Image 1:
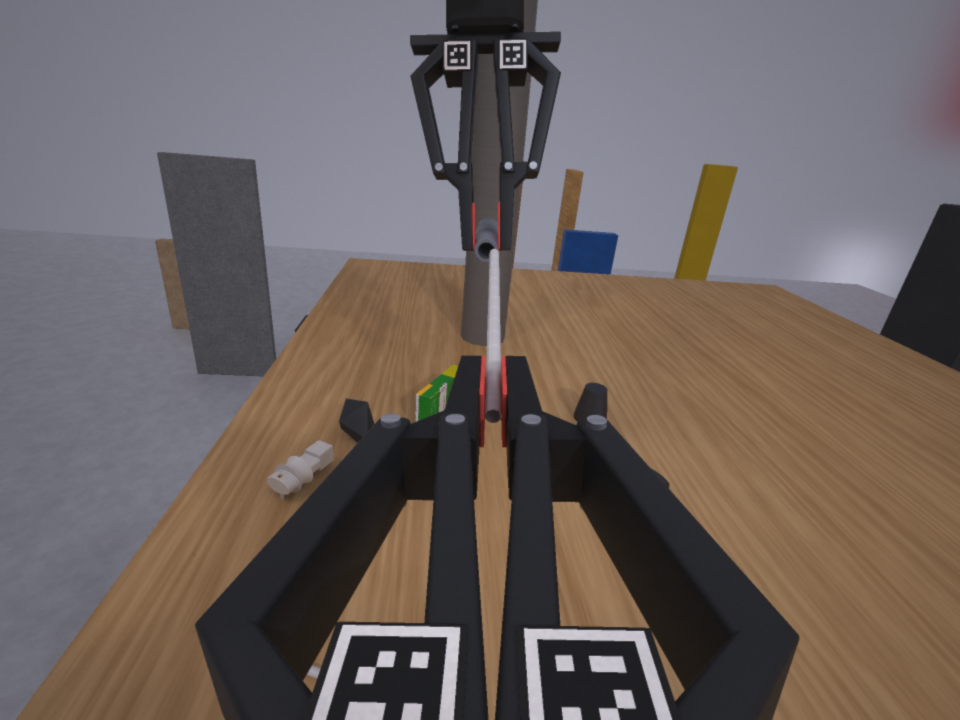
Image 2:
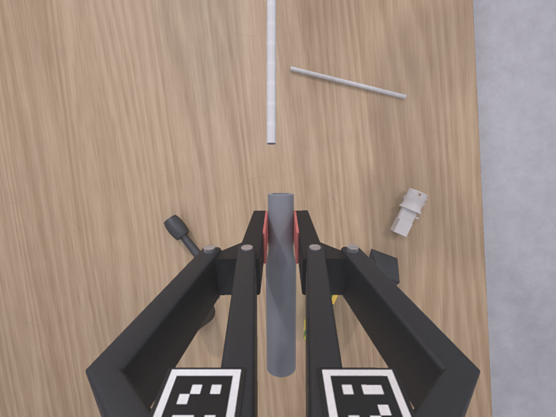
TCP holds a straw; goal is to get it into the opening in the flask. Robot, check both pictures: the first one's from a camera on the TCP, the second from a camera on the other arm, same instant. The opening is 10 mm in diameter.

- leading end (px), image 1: [494, 253]
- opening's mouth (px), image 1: [486, 250]
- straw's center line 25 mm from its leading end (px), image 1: [494, 269]
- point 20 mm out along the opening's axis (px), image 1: [485, 256]
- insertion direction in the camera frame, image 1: [0.03, -0.38, 0.93]
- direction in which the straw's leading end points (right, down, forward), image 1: [0.03, -0.52, 0.85]
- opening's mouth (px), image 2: [280, 193]
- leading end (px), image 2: [271, 143]
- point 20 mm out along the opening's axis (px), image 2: [280, 157]
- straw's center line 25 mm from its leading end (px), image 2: [271, 97]
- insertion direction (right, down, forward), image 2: [0.00, 0.99, 0.13]
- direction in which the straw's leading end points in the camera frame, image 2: [0.00, 1.00, -0.03]
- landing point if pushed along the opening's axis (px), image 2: [271, 194]
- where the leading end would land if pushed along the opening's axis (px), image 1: [494, 245]

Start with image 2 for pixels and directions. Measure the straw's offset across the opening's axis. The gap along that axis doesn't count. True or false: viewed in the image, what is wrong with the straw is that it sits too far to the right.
False

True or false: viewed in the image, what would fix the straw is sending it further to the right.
True

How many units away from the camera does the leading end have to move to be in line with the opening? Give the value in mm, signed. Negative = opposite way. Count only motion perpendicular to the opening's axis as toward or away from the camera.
3

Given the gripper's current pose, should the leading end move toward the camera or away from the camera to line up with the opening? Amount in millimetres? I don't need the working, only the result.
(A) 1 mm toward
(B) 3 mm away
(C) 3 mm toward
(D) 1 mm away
B

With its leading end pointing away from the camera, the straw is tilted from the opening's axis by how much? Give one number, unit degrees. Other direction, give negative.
-9.2

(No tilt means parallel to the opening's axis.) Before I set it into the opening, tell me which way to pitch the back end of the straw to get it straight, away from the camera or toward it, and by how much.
Toward the camera by 9.2°

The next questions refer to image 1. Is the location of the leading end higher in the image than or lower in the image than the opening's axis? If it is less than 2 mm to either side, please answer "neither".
higher

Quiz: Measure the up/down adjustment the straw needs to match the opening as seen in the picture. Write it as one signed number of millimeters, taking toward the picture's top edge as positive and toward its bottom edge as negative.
-3 mm
